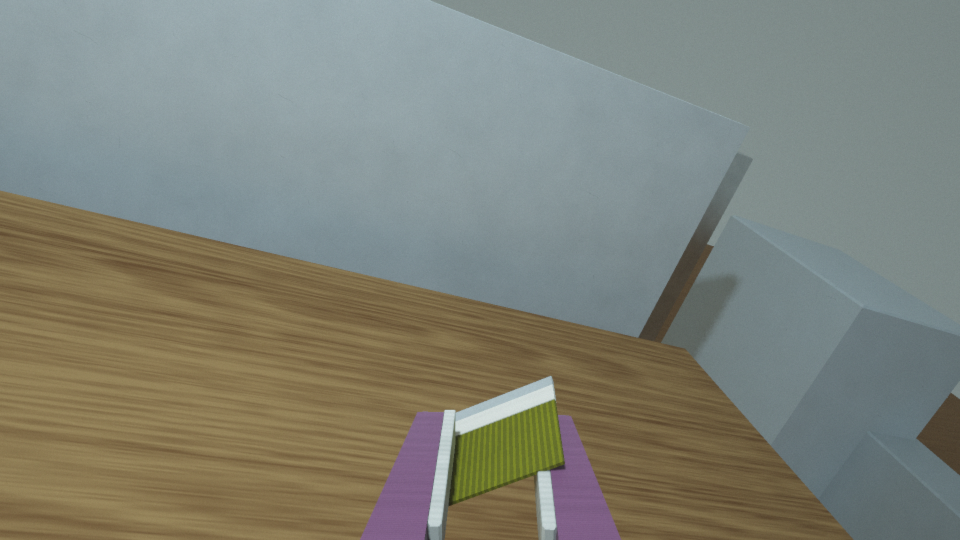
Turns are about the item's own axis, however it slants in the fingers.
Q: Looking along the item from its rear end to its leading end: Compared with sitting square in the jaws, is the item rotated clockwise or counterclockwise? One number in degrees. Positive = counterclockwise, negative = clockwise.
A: 25.2

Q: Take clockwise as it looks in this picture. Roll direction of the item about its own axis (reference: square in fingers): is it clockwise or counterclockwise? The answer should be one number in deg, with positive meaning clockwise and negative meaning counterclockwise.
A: -25.2

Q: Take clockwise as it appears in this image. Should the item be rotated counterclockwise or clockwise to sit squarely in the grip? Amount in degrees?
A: clockwise, 25.2°

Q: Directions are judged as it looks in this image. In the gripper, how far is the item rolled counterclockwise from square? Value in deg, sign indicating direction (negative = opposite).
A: 25.2
